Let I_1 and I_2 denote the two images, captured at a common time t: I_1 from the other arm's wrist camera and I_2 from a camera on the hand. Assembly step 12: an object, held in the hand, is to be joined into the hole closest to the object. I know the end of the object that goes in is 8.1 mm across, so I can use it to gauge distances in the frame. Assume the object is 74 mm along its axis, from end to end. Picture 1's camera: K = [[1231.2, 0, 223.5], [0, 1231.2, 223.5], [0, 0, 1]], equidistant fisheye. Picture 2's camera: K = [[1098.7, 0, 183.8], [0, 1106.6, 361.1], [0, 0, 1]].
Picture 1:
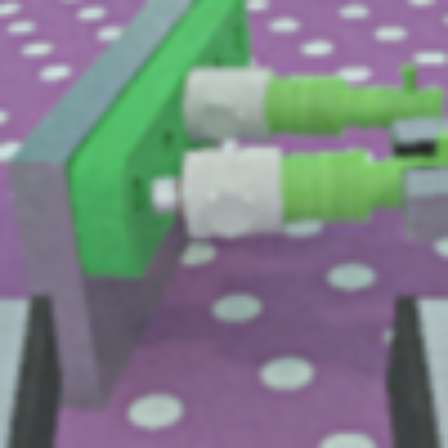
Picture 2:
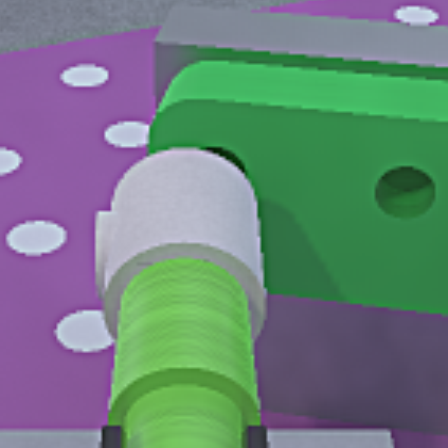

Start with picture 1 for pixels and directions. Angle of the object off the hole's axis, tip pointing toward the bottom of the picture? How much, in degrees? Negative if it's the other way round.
5
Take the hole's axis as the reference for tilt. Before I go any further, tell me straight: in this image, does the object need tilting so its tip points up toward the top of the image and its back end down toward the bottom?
Yes
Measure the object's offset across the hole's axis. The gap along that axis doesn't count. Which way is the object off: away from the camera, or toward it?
toward
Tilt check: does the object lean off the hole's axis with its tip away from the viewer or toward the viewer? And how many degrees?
10° toward
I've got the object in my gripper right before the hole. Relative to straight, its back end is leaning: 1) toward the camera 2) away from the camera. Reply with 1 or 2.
2
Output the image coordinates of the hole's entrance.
[136, 193]
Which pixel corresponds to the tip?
[156, 196]
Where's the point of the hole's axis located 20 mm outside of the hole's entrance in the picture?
[220, 196]
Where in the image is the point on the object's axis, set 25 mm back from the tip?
[266, 190]
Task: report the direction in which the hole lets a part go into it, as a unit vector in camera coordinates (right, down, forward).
[-0.97, -0.04, 0.24]
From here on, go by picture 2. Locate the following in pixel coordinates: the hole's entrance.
[217, 173]
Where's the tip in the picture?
[184, 183]
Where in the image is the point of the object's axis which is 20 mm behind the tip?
[184, 268]
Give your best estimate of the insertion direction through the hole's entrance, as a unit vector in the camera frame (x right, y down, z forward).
[0.20, -0.63, 0.75]
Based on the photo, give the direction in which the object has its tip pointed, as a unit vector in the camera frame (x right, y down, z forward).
[0.00, -0.65, 0.76]
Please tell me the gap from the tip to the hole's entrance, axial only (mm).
6
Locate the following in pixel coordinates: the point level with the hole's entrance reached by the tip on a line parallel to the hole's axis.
[192, 161]
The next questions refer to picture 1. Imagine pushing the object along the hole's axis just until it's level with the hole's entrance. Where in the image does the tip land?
[131, 195]
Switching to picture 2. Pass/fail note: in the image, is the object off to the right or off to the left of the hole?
Off to the left
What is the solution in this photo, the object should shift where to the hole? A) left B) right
B
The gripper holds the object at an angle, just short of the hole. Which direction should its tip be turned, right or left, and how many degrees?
Right, 11 degrees
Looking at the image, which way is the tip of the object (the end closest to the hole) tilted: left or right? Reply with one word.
left
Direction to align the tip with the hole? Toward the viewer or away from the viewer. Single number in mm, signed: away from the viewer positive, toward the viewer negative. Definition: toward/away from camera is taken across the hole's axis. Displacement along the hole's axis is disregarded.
0
